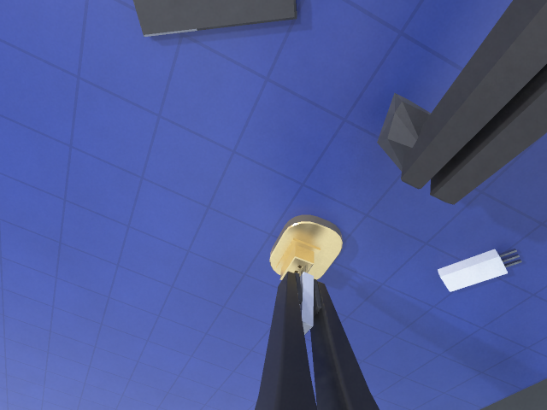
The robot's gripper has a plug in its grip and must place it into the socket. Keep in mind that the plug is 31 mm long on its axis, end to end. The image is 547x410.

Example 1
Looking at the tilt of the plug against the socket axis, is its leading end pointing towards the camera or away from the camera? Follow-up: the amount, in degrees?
3° away

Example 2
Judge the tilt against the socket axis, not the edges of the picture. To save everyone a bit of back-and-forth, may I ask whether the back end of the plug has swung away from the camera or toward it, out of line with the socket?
Toward

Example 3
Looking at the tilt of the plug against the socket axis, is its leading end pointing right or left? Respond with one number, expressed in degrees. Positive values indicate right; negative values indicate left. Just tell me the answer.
0

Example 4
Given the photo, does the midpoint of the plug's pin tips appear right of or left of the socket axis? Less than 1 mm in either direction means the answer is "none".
Right

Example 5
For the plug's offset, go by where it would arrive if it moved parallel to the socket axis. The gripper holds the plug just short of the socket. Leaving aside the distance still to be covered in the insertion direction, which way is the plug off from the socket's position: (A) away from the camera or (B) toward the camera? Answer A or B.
B

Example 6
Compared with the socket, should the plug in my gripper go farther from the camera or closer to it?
It should go farther from the camera.

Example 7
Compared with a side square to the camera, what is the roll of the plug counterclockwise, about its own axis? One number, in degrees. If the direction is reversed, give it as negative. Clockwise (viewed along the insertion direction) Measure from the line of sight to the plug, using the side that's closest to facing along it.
-26

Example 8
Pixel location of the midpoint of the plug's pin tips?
x=302, y=271

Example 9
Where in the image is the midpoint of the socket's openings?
x=296, y=272

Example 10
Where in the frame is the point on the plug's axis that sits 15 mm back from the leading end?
x=301, y=298

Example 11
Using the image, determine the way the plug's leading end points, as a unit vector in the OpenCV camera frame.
[0.12, -0.54, 0.83]

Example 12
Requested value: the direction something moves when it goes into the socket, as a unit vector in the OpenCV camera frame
[0.11, -0.58, 0.81]

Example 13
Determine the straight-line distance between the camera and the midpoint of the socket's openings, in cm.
14.5 cm

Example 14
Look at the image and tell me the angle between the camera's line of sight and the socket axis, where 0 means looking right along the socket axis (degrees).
46

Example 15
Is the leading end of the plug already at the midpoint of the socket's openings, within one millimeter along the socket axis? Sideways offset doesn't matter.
Yes

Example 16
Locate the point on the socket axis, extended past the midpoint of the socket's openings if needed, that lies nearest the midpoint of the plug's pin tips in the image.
x=296, y=272

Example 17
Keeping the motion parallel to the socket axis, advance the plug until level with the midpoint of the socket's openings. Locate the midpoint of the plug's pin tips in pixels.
x=302, y=270

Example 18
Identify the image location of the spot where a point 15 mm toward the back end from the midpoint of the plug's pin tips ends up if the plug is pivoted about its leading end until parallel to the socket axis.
x=301, y=299

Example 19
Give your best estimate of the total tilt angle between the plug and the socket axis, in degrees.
3
